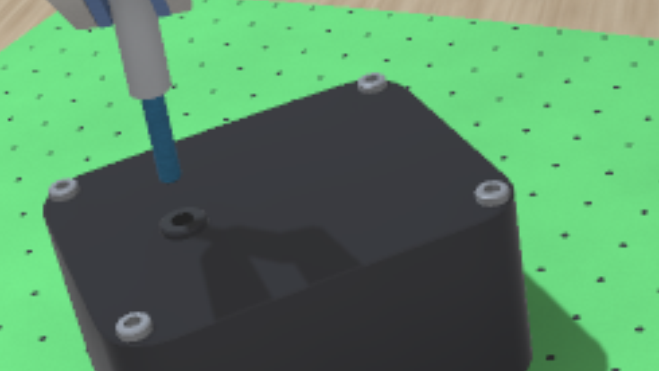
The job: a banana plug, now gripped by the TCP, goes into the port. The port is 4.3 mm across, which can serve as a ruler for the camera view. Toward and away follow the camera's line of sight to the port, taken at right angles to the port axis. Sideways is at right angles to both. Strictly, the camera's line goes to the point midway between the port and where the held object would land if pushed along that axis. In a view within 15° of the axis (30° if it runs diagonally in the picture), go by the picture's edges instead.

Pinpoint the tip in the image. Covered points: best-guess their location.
[171, 179]
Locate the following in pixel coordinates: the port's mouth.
[182, 219]
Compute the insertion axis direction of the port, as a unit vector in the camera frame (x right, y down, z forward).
[0.08, 0.80, 0.59]
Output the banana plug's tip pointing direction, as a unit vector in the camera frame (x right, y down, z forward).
[0.04, 0.78, 0.63]
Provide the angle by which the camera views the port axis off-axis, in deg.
60°
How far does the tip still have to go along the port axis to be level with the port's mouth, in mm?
9.0 mm
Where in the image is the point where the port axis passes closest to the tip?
[171, 175]
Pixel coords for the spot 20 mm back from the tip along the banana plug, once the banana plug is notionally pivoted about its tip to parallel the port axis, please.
[145, 76]
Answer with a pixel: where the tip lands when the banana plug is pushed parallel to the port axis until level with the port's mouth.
[182, 222]
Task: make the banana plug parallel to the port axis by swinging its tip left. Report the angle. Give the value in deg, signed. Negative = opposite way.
-1
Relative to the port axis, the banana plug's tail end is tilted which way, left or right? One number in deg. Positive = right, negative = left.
1
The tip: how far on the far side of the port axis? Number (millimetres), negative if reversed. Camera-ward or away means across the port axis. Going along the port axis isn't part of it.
-1.1
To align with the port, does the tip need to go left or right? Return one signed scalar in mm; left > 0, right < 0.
-0.2
